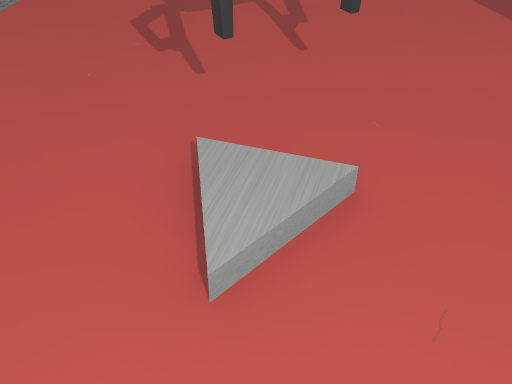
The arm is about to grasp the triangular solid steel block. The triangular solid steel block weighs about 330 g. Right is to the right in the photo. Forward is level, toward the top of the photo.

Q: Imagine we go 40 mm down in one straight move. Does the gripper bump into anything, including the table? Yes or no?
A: No
